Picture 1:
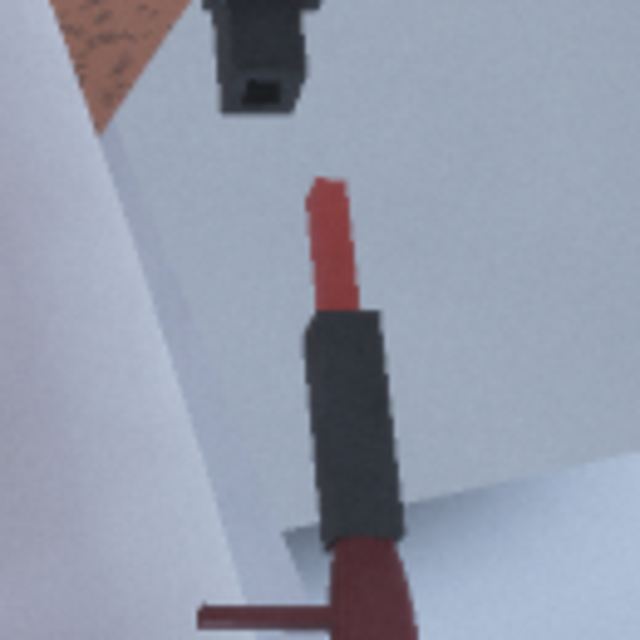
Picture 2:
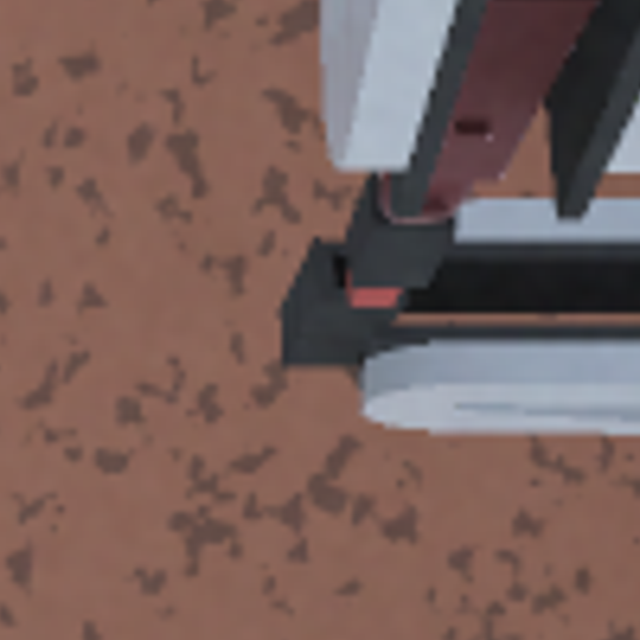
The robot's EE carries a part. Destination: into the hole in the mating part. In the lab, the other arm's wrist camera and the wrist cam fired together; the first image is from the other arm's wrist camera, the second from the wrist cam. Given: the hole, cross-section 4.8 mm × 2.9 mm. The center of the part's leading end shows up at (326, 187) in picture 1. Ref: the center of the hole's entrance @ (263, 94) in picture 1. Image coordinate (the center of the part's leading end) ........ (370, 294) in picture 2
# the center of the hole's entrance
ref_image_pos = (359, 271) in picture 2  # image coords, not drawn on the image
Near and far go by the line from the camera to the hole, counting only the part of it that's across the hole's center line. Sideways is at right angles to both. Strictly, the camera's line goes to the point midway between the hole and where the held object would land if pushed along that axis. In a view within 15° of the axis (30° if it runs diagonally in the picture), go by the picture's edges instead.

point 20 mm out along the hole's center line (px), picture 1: (288, 347)
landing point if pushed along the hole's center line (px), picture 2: (356, 318)
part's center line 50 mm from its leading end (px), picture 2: (466, 80)
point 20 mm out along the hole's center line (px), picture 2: (399, 200)

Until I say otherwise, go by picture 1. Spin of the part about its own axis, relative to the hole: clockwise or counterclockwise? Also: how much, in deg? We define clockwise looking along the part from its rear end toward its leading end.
Can't tell exactly from this view: probably between 14° clockwise and 17° counterclockwise. I'd look again from closer, or from another side.
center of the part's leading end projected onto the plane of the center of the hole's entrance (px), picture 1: (315, 97)

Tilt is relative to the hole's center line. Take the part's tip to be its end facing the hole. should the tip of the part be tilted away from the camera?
yes

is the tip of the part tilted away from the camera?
no

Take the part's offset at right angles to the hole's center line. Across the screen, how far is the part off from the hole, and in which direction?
3.9 mm to the right

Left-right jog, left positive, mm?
3.9 mm

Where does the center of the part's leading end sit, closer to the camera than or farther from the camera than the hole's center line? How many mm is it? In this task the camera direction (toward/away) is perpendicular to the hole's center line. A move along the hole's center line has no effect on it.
farther, 1.2 mm

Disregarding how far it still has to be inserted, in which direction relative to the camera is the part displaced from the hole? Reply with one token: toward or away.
away
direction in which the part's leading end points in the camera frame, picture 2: [0.04, 0.37, 0.93]

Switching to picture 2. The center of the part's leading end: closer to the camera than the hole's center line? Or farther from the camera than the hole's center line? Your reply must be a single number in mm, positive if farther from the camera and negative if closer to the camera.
-3.7

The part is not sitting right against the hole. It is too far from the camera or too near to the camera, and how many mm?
Too near to the camera, by 3.7 mm.
